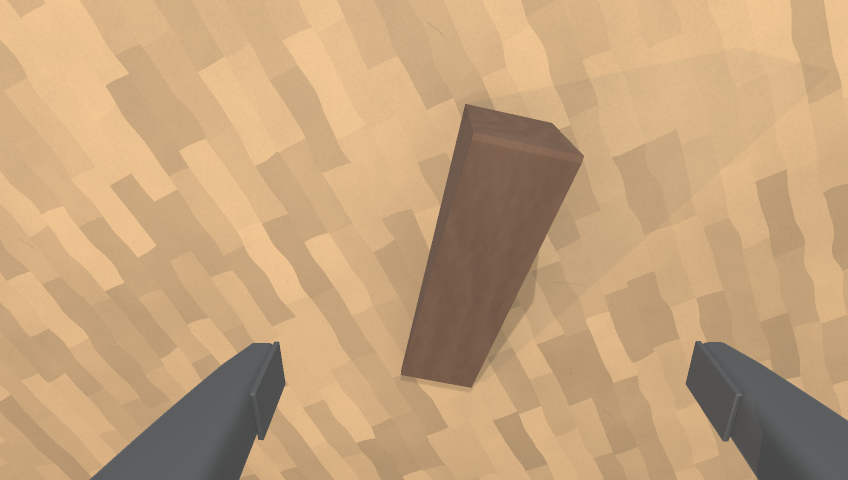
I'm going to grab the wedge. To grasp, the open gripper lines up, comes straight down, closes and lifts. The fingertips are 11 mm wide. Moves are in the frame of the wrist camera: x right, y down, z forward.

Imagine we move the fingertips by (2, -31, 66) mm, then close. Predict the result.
It's held firmly, and lifts cleanly.
